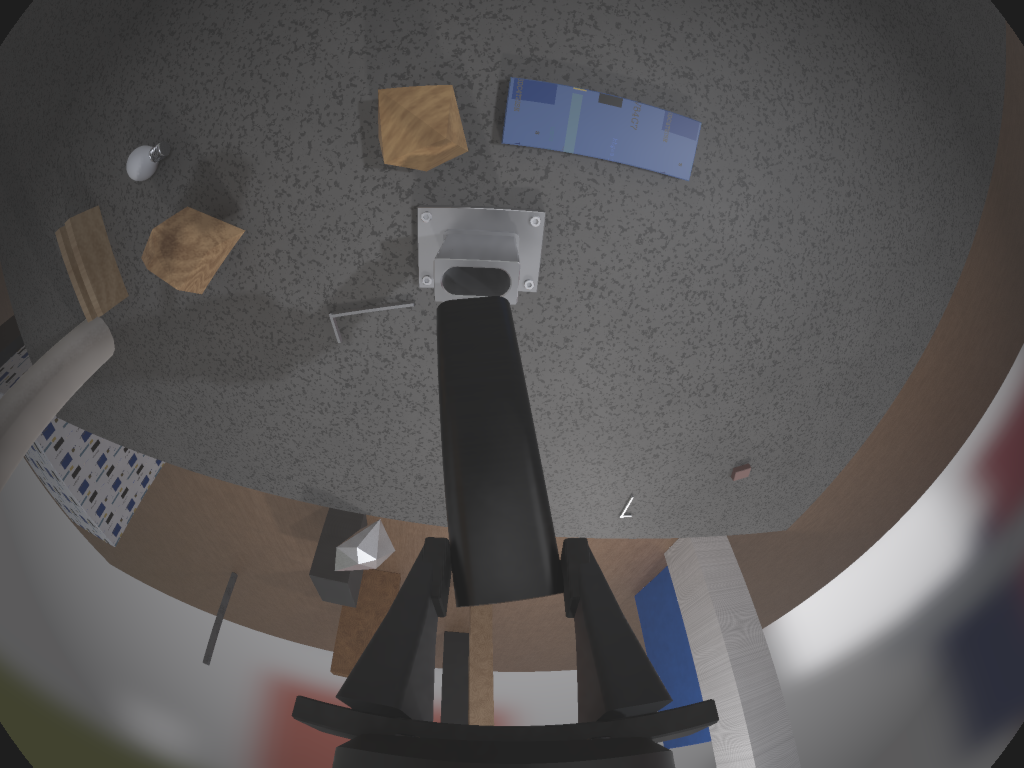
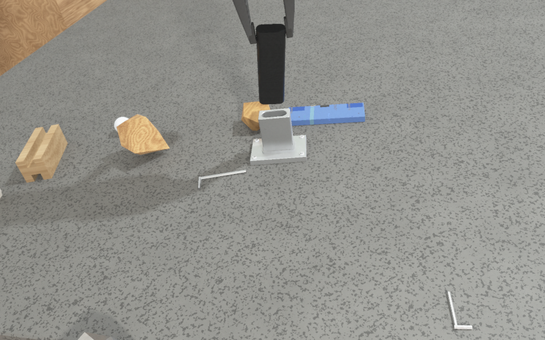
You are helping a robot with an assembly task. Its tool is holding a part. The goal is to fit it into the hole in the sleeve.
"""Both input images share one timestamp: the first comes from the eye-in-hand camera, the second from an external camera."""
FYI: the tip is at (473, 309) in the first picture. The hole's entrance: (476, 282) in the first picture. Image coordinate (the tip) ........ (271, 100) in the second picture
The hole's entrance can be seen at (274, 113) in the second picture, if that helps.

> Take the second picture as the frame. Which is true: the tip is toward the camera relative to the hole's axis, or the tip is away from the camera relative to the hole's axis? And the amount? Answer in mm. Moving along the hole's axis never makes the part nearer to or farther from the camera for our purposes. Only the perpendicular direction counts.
3.8 mm toward

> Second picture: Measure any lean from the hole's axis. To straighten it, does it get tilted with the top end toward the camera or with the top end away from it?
Top away

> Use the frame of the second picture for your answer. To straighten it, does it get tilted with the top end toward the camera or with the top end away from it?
Top away

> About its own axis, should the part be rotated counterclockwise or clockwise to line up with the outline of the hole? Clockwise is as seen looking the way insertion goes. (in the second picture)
Clockwise

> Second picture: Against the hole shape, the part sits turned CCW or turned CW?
CCW

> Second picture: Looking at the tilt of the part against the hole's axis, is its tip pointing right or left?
Left

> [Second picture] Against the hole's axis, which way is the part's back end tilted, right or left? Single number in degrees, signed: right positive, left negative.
5
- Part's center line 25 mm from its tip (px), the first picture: (478, 356)
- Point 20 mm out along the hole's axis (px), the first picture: (473, 299)
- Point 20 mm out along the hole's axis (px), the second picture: (271, 99)
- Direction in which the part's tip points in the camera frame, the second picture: [0.01, 0.55, 0.83]
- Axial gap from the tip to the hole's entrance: 21.4 mm
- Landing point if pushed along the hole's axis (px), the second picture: (273, 115)
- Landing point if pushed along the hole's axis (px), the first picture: (475, 290)

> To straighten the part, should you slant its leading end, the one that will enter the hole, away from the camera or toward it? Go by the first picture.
away

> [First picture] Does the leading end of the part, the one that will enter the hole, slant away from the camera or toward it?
toward
